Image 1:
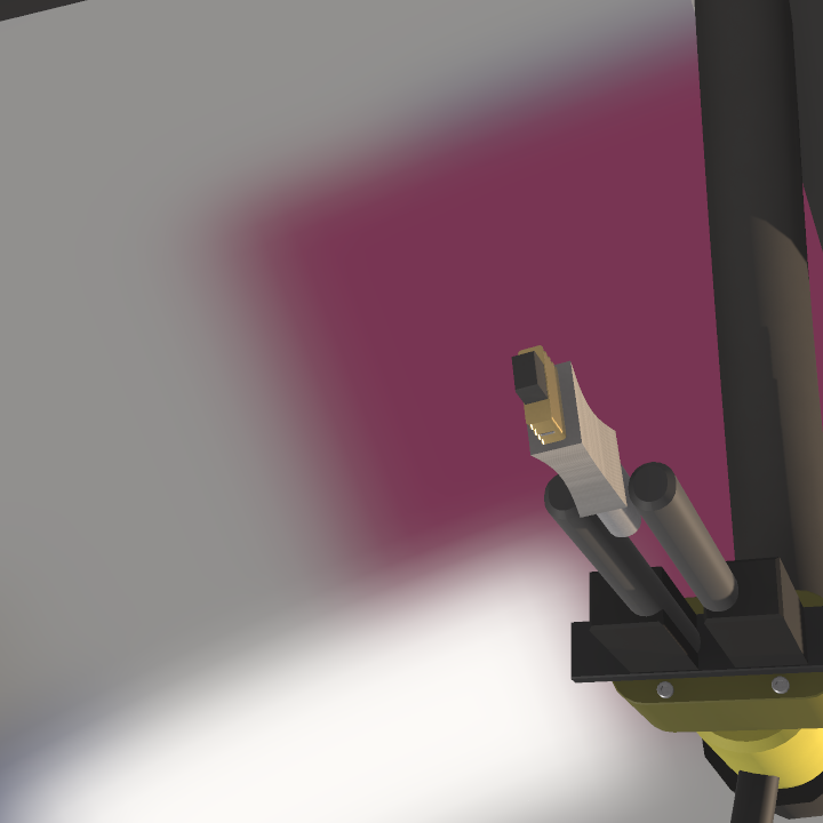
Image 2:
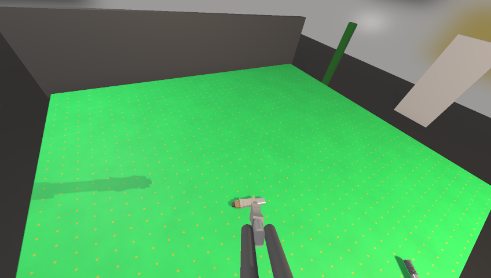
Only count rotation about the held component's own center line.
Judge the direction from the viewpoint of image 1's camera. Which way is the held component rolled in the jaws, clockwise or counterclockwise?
Counterclockwise
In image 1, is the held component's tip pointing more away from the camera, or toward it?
Toward
